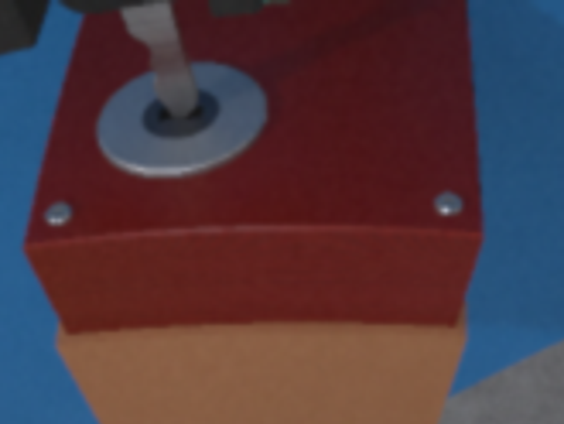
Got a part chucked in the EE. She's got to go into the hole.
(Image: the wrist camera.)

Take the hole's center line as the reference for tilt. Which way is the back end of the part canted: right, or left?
It's canted left.
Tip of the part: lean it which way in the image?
Left
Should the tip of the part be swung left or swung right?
It should be swung left.
